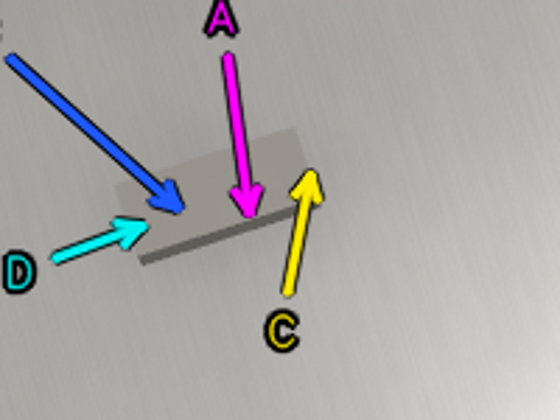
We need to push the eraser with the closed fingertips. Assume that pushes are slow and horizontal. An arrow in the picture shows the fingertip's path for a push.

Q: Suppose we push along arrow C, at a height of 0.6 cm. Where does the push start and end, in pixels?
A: From (287, 291) to (310, 175)

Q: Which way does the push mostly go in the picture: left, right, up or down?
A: up

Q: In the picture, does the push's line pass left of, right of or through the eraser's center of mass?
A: Right of it

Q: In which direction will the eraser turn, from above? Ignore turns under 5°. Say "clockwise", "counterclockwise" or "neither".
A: counterclockwise
